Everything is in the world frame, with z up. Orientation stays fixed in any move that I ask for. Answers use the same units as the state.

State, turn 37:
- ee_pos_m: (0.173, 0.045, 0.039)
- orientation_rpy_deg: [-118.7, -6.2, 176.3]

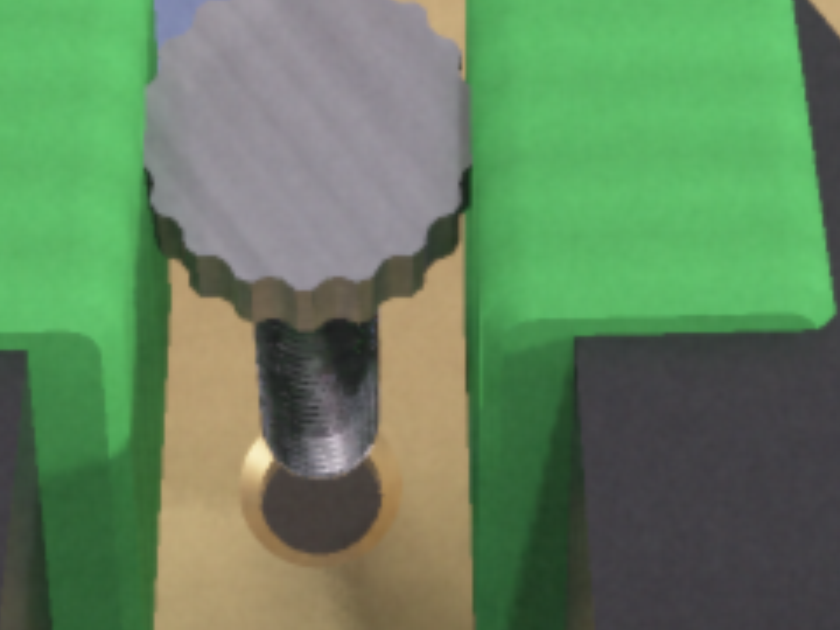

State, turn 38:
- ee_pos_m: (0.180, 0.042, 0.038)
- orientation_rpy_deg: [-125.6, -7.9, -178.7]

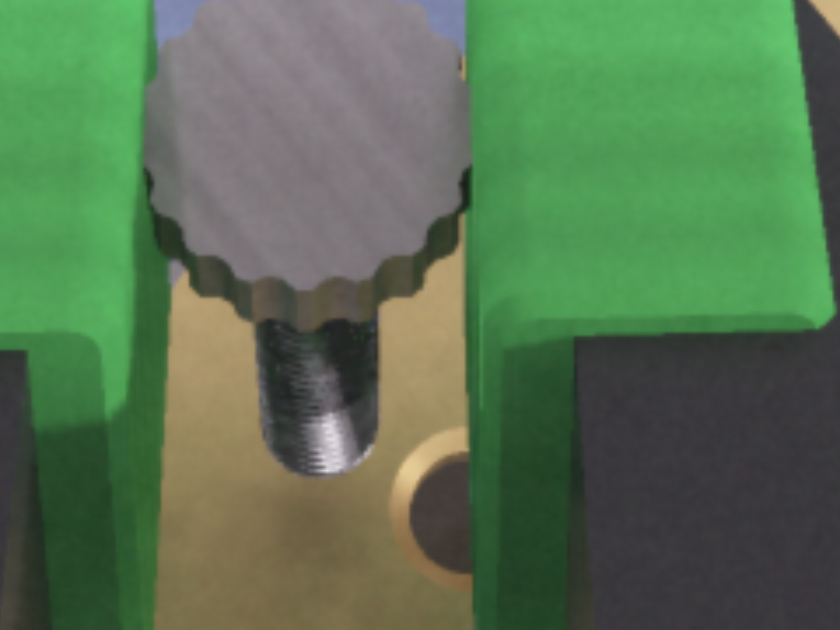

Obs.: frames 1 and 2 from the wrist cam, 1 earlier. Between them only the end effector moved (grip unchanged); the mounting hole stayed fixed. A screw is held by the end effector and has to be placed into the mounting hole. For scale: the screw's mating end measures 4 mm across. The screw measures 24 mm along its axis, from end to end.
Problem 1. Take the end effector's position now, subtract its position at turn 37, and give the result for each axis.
(0.007, -0.003, -0.001)
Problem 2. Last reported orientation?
[-125.6, -7.9, -178.7]
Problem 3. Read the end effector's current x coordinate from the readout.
0.180
